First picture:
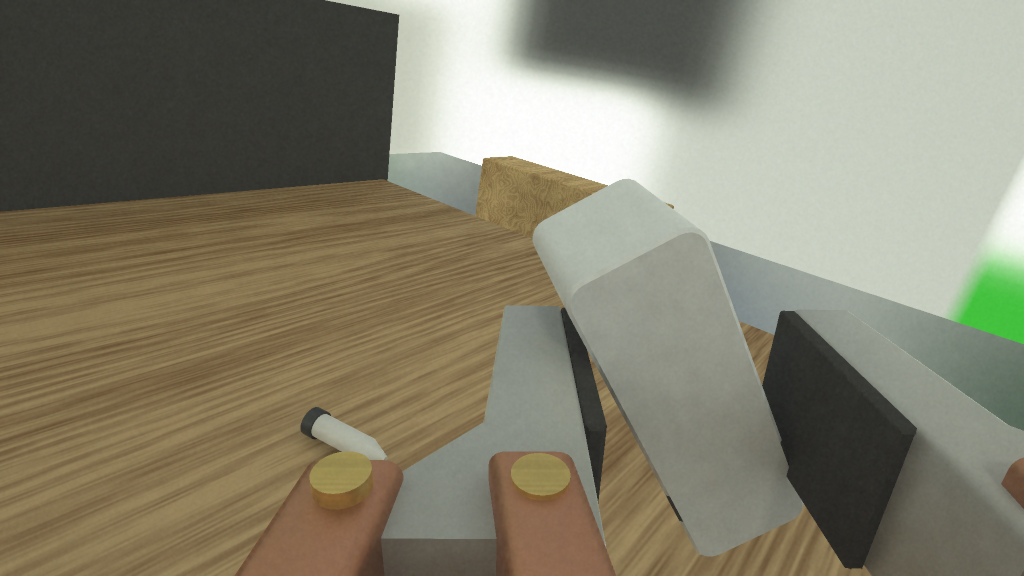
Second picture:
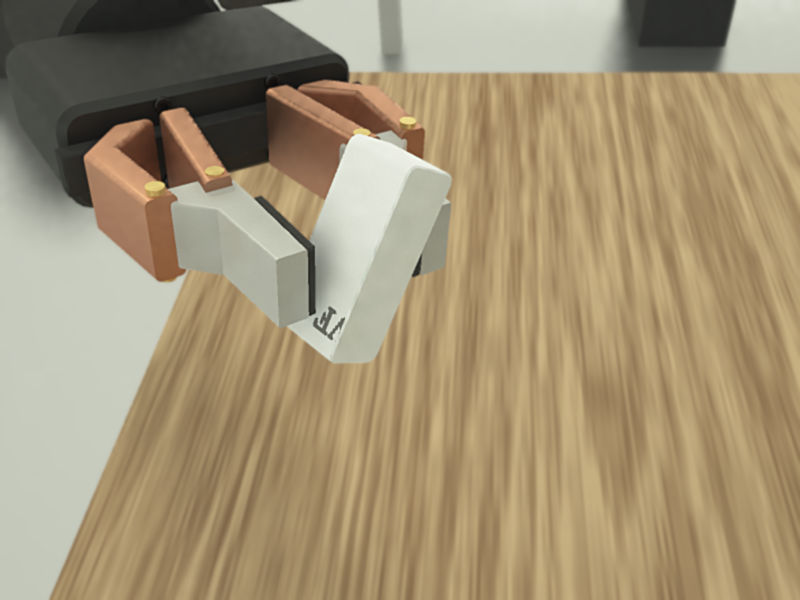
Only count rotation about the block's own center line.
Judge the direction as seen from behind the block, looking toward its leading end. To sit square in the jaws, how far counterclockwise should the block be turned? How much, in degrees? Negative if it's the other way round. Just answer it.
-28
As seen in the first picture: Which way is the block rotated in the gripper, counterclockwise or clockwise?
Counterclockwise
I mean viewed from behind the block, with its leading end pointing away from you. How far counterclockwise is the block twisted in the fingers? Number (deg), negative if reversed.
28
